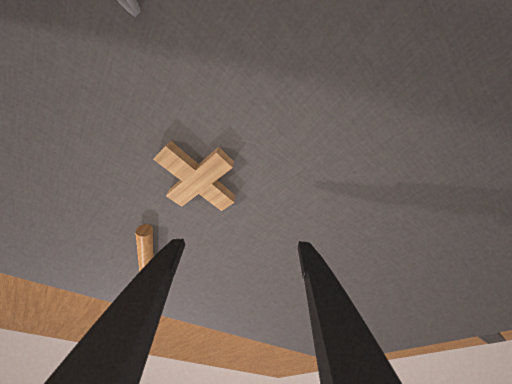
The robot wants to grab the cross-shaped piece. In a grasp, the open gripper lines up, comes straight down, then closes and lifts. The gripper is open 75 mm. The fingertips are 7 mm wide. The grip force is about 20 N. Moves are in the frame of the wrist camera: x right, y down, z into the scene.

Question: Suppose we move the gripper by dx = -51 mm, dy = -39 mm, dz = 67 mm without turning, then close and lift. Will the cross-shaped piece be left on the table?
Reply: Yes.
